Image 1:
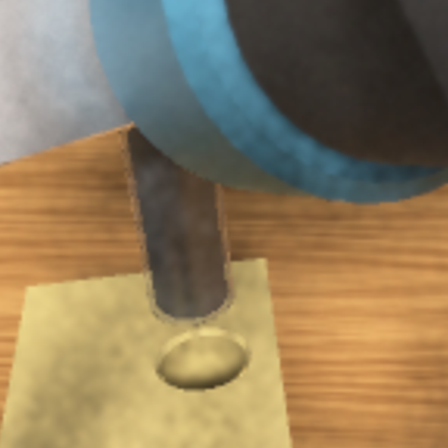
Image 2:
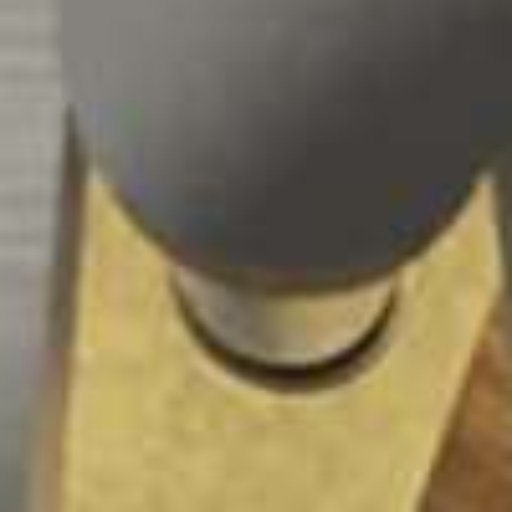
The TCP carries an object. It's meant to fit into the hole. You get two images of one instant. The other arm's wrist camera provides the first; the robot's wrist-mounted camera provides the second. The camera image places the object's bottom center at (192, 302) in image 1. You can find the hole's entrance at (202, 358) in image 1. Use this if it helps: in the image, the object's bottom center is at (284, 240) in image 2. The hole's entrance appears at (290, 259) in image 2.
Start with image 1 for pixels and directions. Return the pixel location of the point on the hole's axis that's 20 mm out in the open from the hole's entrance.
(192, 291)
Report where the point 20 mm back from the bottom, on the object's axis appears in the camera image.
(181, 230)
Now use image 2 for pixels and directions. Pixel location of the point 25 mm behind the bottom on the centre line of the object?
(284, 194)
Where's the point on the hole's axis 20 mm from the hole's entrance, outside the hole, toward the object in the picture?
(290, 229)
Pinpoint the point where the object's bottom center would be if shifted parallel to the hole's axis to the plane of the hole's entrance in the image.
(284, 265)
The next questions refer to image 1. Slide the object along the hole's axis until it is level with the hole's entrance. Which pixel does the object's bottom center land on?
(201, 360)
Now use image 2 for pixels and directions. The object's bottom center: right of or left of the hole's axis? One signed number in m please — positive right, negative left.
-0.0006
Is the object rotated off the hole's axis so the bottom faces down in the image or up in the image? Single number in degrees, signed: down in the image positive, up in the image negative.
0
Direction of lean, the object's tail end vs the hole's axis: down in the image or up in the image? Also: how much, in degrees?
0°
